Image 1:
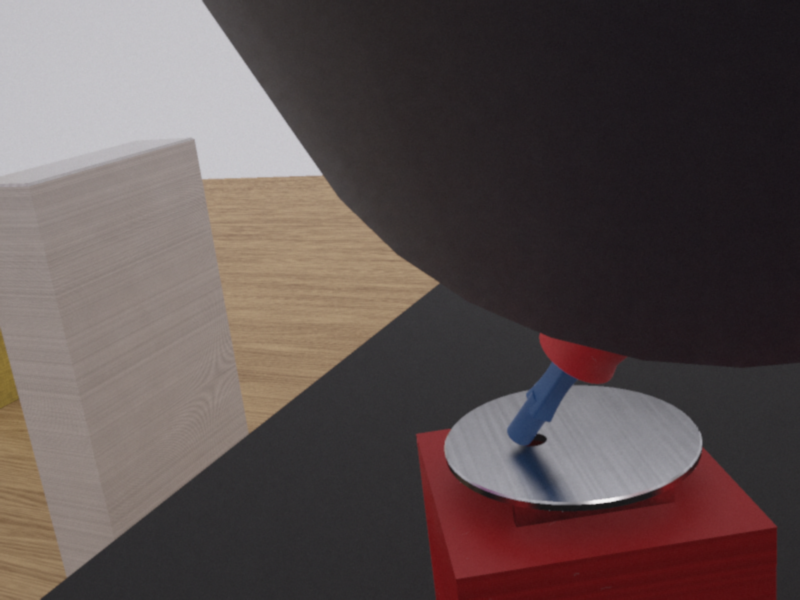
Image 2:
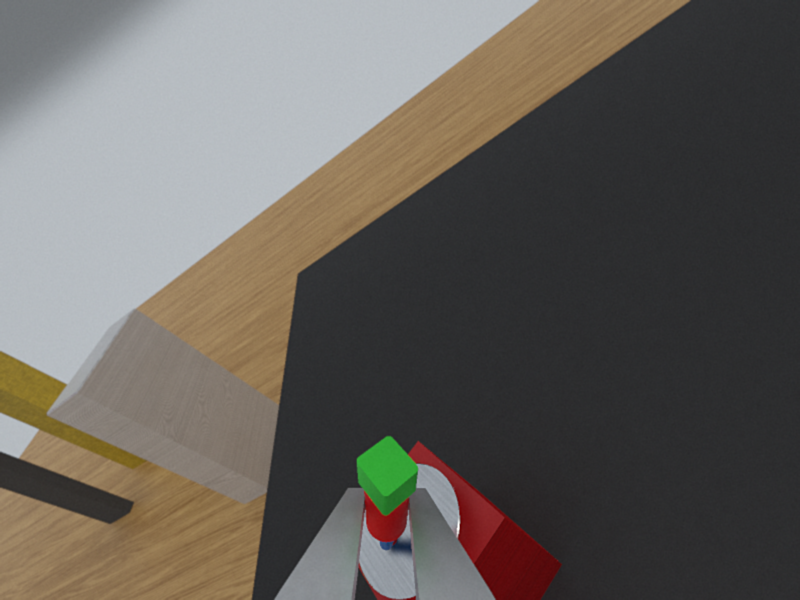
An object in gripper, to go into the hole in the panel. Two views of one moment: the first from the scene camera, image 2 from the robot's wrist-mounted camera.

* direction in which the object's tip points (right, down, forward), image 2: [-0.03, 0.77, 0.63]
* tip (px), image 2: (386, 543)
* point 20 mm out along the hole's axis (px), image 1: (526, 363)
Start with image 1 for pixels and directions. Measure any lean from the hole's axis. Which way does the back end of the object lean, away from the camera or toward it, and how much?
Toward the camera, 17 degrees.
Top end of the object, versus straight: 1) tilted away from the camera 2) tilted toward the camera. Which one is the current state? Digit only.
2
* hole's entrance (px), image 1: (532, 439)
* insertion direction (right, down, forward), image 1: [0.11, 0.95, 0.31]
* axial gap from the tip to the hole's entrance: 1.9 mm
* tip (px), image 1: (518, 435)
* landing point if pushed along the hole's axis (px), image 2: (388, 544)
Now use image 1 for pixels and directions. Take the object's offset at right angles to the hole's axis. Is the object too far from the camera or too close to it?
Too close to the camera, by 1.2 mm.
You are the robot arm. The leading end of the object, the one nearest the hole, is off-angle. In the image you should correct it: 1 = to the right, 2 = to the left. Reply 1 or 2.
1
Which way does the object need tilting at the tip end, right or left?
Right
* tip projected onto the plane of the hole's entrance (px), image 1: (519, 442)
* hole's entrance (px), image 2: (392, 537)
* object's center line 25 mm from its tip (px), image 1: (569, 363)
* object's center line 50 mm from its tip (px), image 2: (386, 497)
